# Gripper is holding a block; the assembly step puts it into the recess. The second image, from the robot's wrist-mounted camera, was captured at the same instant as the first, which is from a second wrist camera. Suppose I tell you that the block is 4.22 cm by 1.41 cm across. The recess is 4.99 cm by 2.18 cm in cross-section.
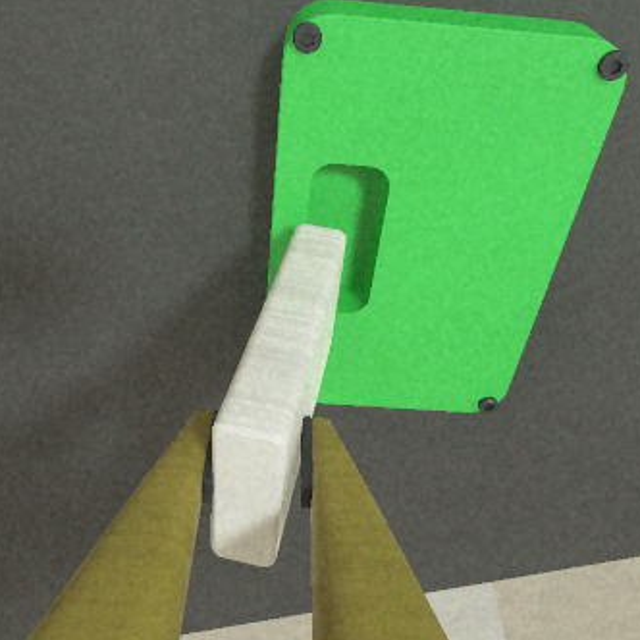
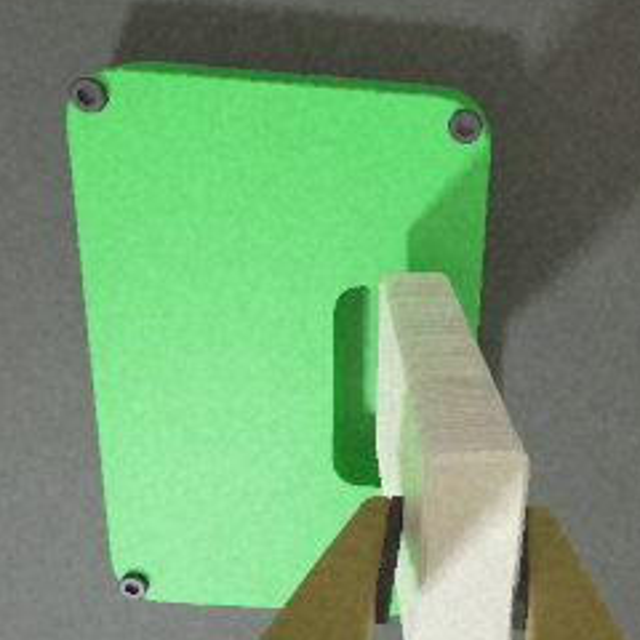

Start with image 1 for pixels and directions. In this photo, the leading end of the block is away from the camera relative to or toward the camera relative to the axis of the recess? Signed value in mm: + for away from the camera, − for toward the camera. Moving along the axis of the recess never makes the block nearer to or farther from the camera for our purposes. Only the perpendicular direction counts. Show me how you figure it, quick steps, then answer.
Image 1: tip at (314, 288), recess at (341, 244)
Image 2: tip at (411, 364), recess at (381, 392)
Let g be the gap along the axis, d the offset away from image 1's camera, and s the offset to the right in image 1
s ≈ -8.4 mm
In image 1 it looks 11.9 mm out along the axis: 0.54 g + 0.84 d + 0.04 s = 11.9
In image 2 it looks -7.2 mm out along the axis: 0.45 g - 0.84 d + 0.32 s = -7.2
Solving: g = 7.8 mm, d = 9.6 mm
Final answer: 9.6

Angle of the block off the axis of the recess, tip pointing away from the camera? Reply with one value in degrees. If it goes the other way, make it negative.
2
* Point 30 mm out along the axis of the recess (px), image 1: (346, 308)
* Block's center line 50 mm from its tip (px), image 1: (274, 412)
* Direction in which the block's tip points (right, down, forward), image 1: [0.19, -0.57, 0.80]
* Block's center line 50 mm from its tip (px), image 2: (444, 491)
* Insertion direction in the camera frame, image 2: [-0.02, -0.37, 0.93]
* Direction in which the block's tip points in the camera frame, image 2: [-0.21, -0.38, 0.90]
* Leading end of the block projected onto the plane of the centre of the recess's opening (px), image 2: (414, 350)
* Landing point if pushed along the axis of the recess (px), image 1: (314, 273)
